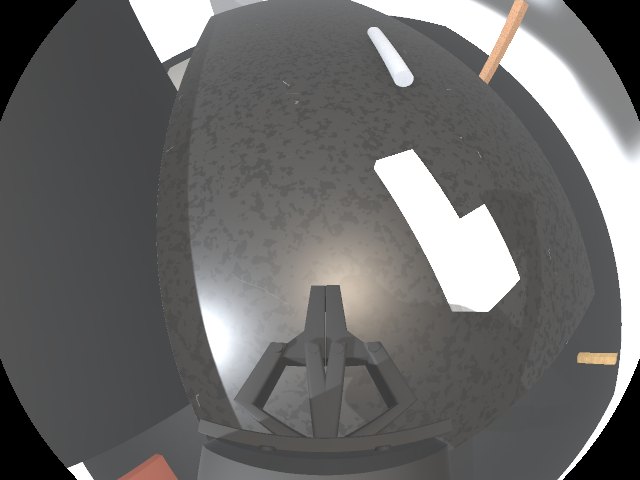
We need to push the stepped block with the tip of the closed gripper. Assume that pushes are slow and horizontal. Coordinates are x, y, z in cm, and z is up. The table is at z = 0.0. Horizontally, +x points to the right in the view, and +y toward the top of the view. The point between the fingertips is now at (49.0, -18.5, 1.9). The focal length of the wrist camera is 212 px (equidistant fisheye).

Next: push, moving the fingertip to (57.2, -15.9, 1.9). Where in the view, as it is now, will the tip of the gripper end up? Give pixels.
(449, 245)

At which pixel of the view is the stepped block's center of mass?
(457, 242)

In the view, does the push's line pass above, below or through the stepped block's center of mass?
Through it

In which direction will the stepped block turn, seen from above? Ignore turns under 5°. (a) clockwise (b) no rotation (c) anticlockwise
b

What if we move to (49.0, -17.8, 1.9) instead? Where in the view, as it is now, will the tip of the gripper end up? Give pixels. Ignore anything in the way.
(325, 280)

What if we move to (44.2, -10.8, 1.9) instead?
(255, 176)

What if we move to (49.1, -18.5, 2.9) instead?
(325, 290)
